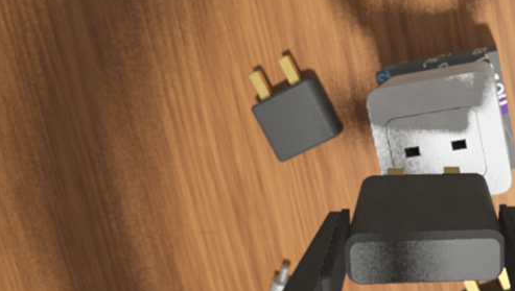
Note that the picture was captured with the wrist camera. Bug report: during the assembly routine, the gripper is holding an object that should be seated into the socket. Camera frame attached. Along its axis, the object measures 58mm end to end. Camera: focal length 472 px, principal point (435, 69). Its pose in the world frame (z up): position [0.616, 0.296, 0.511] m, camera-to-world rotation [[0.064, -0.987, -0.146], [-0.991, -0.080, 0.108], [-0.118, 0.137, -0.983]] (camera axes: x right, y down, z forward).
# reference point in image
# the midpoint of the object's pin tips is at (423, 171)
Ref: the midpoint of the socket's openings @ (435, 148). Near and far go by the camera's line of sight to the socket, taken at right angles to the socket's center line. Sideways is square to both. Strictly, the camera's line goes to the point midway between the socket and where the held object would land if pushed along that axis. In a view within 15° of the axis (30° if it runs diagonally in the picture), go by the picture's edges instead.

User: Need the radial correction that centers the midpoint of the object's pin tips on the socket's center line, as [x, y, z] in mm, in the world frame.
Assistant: [-0.1, -1.1, 0.0]

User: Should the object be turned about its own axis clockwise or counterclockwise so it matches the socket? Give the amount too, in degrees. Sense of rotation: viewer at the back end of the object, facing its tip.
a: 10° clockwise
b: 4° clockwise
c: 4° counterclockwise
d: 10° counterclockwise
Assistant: d

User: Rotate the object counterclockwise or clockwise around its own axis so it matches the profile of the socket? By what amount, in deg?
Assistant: 10° counterclockwise

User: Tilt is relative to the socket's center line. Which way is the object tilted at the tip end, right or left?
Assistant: Left

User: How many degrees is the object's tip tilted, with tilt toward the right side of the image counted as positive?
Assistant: -10°

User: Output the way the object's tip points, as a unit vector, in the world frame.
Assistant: [0.07, 0.16, -0.99]

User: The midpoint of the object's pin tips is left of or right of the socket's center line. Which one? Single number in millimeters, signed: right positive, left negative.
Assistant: -1.0

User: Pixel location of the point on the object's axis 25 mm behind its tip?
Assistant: (424, 201)

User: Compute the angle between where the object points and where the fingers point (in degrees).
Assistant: 0

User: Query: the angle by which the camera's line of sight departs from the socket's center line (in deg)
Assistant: 19

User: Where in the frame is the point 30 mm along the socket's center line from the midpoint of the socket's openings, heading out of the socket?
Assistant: (426, 171)

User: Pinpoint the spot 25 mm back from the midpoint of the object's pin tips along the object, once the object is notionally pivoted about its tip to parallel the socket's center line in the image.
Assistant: (413, 196)

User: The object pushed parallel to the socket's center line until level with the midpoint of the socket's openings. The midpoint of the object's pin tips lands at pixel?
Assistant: (433, 148)
